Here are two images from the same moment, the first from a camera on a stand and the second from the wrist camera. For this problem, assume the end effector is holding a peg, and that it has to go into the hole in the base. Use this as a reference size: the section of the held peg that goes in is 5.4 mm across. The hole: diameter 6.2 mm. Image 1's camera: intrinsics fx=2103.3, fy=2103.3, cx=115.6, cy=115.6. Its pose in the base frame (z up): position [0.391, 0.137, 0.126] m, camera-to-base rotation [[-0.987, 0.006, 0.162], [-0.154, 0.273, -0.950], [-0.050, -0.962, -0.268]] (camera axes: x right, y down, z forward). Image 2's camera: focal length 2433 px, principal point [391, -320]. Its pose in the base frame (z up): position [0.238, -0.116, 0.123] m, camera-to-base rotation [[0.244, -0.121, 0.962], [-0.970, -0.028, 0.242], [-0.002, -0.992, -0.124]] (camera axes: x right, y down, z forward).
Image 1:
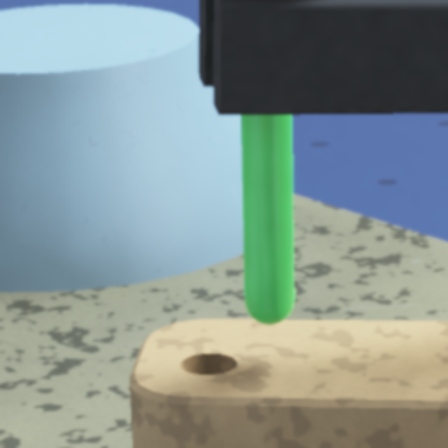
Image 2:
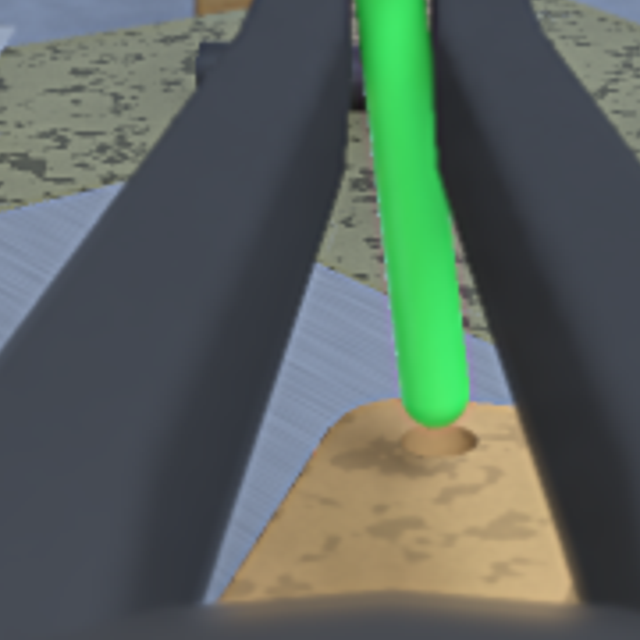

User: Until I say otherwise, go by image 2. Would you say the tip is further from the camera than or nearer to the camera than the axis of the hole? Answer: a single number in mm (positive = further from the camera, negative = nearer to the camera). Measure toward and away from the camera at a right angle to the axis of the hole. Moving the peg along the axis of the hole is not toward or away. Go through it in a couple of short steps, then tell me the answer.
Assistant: Image 2: tip at [438, 424], hole at [439, 440]
Image 1: tip at [269, 321], hole at [208, 363]
Let g be the gap along the axis, d the offset away from image 2's camera, and s the offset to the right in image 2
s ≈ -0.1 mm
In image 2 it looks 1.2 mm out along the axis: 0.91 g + 0.41 d = 1.2
In image 1 it looks 6.8 mm across the axis (right is positive): -1.0 d - 0.1 s = 6.8
Solving: g = 4.4 mm, d = -6.8 mm
So: -6.8

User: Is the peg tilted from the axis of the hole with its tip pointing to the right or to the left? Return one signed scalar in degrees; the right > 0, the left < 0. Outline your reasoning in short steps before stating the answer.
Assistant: Tip at [438, 424]
30 mm back along its center line: [395, 46]
If it were straight, that would be at [438, 43]
The difference has a component of 43.6 px to the left
At about 13.29 px/mm, that's 43.6 / 13.29 = 3.3 mm
Its back end leans asin(3.3 / 30) = 6° that way, so its tip points to the right
So: +6

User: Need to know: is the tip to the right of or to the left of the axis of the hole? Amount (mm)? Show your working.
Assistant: Tip at [438, 424], hole at [439, 440]
Gap along the axis ≈ 4.4 mm
Pushed straight in, it lands at [438, 478]
Its miss has a component of 0.7 px to the left
Scale that way ≈ 12.77 px/mm
Offset = 0.7 / 12.77 = 0.1 mm
So: 0.1 mm left

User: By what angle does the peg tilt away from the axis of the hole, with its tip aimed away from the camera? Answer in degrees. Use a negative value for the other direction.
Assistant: 0

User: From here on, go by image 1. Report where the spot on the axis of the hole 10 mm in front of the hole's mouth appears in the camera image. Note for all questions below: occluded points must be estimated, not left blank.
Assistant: [205, 277]

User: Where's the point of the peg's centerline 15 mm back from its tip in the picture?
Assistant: [267, 195]

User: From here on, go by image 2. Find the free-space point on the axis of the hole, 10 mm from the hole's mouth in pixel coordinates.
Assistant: [439, 320]

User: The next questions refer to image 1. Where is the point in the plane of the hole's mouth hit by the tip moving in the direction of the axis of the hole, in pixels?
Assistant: [270, 359]
